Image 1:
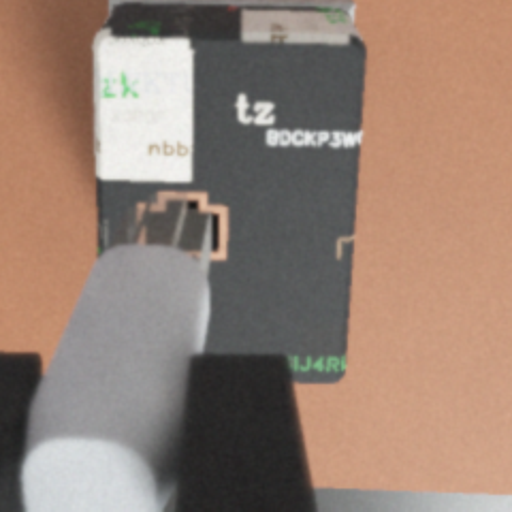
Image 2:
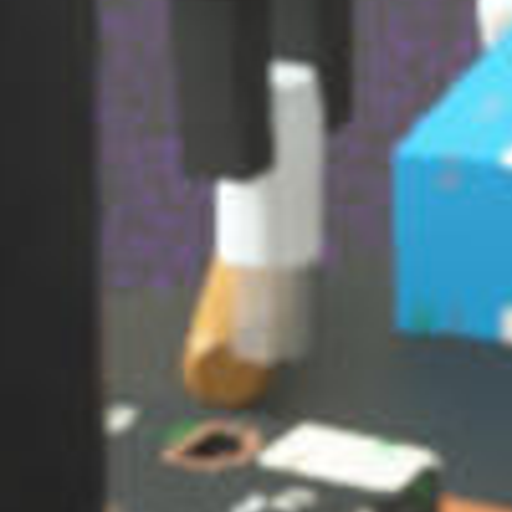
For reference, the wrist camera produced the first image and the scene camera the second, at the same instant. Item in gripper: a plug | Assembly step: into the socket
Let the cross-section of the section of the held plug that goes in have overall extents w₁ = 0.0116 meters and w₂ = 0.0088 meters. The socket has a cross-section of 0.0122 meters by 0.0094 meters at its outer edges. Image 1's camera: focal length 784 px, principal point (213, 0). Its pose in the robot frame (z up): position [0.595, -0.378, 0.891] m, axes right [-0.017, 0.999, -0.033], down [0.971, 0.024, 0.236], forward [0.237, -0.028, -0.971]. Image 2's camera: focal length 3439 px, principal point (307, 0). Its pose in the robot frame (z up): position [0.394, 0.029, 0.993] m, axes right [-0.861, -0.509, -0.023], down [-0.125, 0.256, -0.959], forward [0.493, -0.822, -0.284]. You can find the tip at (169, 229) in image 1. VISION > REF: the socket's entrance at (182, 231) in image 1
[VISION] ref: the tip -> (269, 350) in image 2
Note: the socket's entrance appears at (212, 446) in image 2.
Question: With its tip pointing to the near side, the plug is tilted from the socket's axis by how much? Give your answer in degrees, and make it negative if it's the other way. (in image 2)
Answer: +3
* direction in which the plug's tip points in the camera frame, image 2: [-0.01, 0.97, 0.23]
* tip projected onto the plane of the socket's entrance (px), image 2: (272, 457)
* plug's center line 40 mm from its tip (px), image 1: (99, 461)
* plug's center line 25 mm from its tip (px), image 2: (271, 193)

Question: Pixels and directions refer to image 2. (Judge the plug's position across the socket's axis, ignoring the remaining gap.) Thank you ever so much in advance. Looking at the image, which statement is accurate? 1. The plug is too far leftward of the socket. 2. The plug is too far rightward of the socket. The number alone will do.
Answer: 2

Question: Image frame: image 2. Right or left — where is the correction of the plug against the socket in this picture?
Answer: Left

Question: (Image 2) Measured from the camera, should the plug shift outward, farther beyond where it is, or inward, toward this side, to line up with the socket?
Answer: Outward

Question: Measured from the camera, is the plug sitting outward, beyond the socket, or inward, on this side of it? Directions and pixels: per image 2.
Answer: Inward
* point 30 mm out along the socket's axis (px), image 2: (206, 265)
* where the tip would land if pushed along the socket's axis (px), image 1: (179, 171)
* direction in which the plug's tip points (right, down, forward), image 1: [0.10, -0.24, 0.97]
